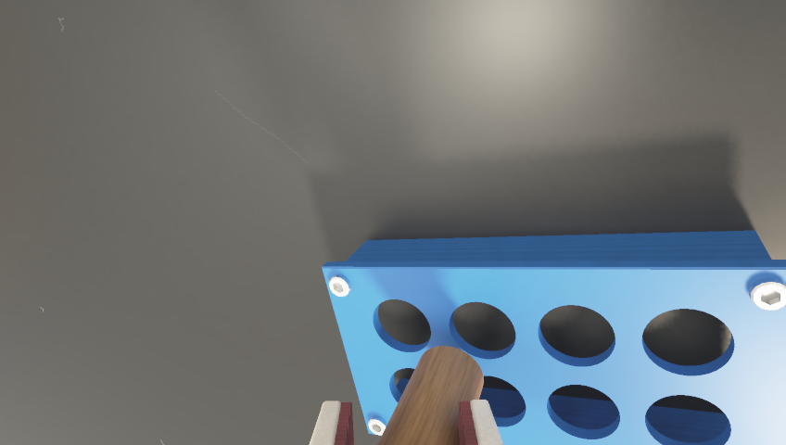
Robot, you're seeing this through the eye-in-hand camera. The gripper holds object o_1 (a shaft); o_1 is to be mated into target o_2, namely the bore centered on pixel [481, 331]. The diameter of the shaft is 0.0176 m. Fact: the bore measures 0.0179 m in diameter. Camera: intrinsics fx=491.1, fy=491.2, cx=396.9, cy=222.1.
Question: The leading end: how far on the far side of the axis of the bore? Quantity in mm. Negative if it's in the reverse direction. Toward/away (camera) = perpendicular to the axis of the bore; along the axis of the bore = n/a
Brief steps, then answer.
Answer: Leading end at [450, 373], bore at [481, 331]
Gap along the axis ≈ 8.7 mm
Pushed straight in, it lands at [459, 353]
Its miss has a component of 29.6 px away from the camera
Scale that way ≈ 2.87 px/mm
Offset = 29.6 / 2.87 = 10.3 mm
Answer: 10.3
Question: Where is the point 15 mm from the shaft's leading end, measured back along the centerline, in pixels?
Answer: [433, 415]
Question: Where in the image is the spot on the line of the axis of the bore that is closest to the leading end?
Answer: [473, 351]
